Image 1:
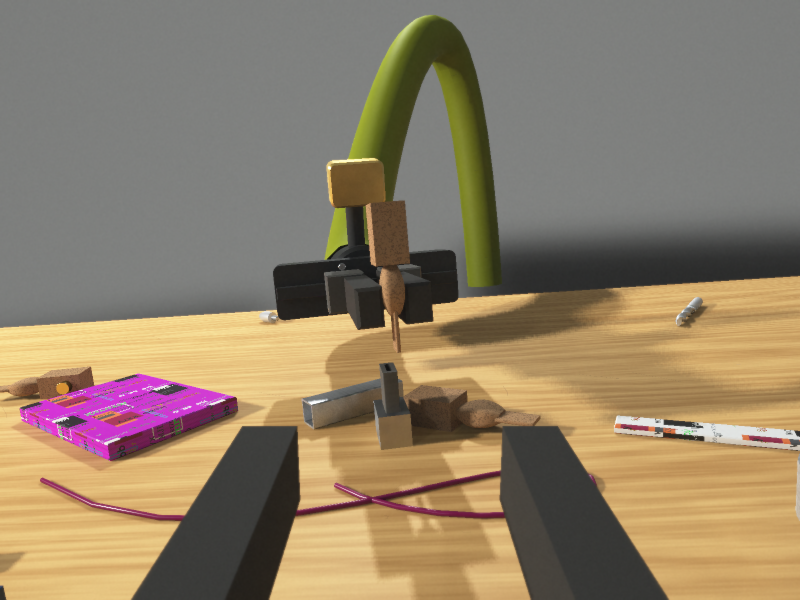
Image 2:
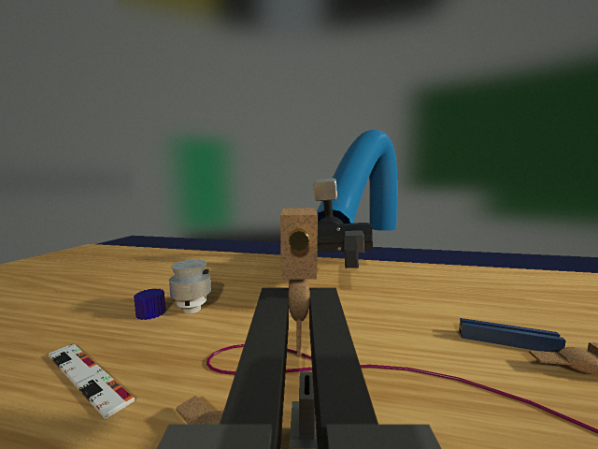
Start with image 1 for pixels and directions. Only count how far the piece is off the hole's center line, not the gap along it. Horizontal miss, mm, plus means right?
5.5 mm

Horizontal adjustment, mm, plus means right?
-5.5 mm

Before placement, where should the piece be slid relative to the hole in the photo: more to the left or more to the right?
It should be slid more to the left.

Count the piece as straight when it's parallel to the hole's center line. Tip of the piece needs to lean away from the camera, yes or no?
Yes

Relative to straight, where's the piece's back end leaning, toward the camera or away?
It's leaning away from the camera.

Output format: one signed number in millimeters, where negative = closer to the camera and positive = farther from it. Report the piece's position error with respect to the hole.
-11.3
